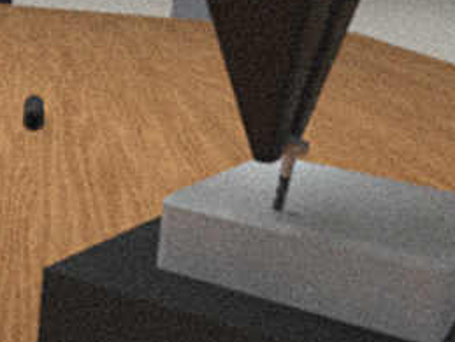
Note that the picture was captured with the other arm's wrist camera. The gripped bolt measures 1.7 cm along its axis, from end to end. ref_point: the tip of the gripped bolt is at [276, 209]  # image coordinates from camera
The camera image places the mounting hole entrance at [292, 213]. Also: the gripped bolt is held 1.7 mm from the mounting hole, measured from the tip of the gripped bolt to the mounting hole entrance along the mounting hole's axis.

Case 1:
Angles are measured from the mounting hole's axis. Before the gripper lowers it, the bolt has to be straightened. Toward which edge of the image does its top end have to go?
Left
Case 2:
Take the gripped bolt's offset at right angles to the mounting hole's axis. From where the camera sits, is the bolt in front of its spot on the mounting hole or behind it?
in front
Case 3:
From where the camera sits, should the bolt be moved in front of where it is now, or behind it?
behind
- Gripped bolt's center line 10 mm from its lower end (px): [287, 169]
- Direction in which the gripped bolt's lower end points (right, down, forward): [-0.21, 0.95, 0.21]
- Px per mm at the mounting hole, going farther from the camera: 1.2
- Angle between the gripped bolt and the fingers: 11 degrees
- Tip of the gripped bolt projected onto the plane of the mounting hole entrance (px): [275, 216]
